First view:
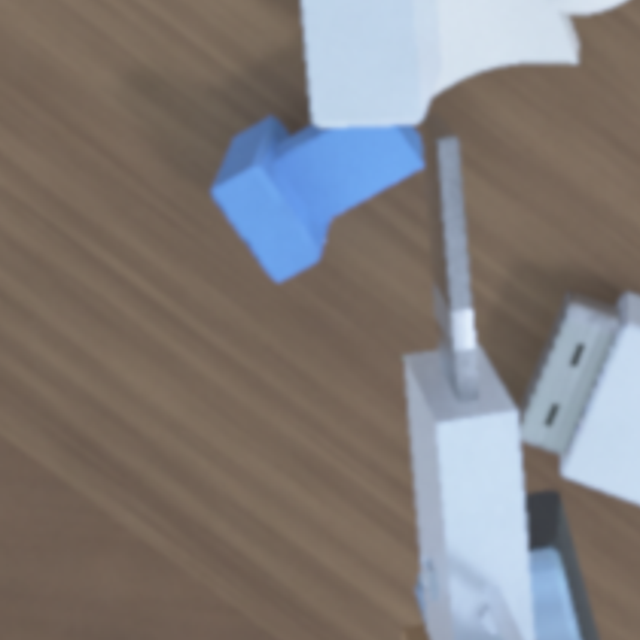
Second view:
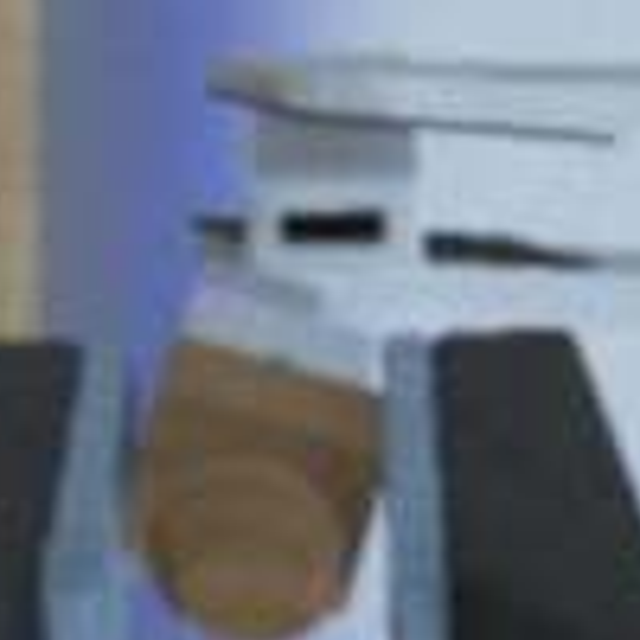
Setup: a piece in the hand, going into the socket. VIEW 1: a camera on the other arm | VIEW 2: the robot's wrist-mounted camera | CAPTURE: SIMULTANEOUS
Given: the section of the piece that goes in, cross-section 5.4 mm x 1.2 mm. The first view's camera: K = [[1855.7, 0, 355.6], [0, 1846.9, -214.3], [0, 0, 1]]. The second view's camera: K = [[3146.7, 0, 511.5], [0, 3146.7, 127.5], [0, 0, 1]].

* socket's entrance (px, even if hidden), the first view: (380, 100)
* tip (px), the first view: (438, 125)
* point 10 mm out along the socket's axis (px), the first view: (394, 270)
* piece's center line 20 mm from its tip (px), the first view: (464, 451)
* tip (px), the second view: (277, 284)
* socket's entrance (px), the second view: (333, 228)
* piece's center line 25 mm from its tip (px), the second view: (265, 393)
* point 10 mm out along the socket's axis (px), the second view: (332, 264)
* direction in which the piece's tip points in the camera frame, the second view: [-0.05, -0.17, 0.98]
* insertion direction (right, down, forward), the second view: [-0.05, -0.17, 0.98]
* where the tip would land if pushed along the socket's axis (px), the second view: (279, 274)
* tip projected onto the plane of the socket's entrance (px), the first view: (434, 82)
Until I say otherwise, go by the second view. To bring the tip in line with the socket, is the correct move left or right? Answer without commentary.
right
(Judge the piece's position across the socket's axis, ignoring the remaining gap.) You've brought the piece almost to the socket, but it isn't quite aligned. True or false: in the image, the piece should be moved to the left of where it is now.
False
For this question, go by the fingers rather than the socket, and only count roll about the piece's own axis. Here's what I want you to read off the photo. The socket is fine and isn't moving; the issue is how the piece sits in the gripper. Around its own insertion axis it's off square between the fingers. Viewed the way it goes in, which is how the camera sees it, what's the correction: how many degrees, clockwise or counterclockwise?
18 degrees counterclockwise
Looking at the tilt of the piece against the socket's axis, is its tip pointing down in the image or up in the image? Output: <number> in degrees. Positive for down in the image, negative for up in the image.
0
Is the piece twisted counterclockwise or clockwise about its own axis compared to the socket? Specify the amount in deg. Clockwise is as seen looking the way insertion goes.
18 degrees clockwise
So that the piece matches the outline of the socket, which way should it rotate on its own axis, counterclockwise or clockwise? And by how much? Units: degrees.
18 degrees counterclockwise
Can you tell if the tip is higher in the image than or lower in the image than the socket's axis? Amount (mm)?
2.7 mm lower
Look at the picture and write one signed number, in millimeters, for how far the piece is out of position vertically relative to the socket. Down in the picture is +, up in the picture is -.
+2.7 mm
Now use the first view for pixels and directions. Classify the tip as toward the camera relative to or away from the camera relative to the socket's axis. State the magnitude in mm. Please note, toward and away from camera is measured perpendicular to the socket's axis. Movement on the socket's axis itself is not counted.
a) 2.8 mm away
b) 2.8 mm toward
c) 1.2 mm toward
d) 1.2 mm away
a
